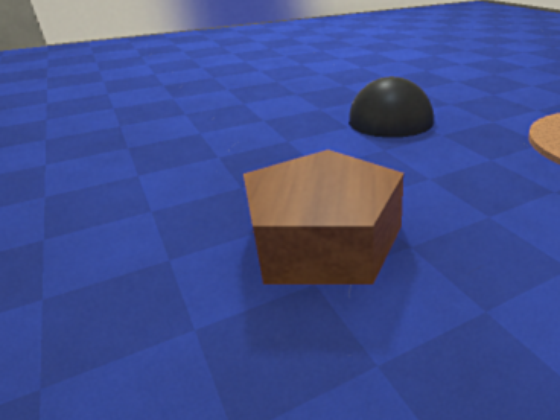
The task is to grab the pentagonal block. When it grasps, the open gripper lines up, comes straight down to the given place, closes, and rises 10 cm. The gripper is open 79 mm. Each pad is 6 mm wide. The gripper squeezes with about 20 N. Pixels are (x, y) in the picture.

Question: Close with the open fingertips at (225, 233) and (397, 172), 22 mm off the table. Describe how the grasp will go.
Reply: It's held firmly, and lifts cleanly.
